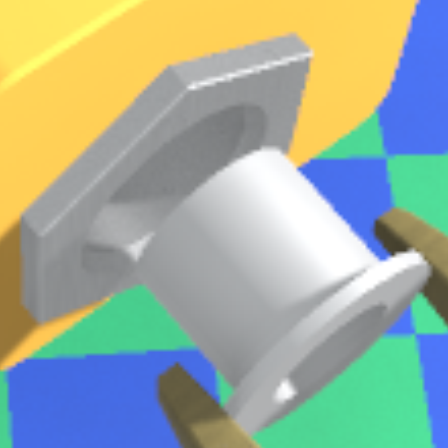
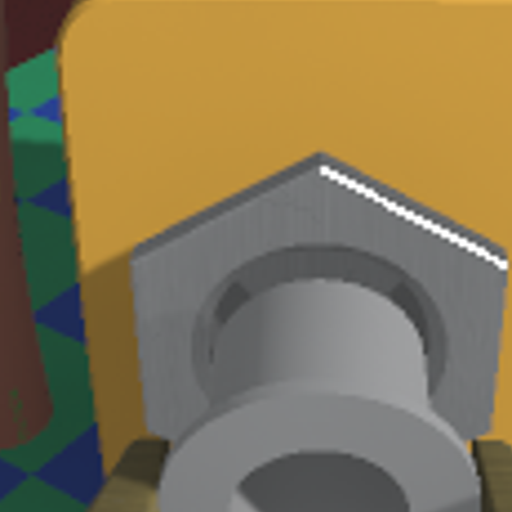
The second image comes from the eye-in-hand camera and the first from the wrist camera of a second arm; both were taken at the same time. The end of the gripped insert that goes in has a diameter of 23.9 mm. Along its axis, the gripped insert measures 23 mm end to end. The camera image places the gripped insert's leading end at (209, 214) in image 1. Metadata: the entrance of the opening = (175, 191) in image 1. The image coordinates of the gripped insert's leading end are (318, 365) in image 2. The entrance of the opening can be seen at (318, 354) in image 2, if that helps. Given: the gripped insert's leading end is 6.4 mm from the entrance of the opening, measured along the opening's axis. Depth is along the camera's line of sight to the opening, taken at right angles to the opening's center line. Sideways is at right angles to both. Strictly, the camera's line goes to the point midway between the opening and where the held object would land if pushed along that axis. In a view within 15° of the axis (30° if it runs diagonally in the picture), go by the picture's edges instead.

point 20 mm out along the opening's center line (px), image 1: (277, 304)
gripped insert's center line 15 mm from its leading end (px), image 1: (287, 303)
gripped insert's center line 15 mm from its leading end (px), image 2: (319, 458)
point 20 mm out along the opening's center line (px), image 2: (318, 468)
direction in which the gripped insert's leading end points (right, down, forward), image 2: [-0.03, -0.59, 0.81]
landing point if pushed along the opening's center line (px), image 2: (319, 331)
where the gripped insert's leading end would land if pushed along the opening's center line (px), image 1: (177, 178)

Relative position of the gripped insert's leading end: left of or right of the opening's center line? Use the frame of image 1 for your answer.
right

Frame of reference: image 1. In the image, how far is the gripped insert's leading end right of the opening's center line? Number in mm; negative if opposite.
1.2

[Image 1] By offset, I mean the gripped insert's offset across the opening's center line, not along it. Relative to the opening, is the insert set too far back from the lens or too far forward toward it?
Too far forward toward the lens, 3.0 mm.

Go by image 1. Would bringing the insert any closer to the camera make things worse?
Yes

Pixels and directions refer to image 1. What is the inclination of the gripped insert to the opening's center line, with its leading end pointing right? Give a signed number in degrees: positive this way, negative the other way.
0.7
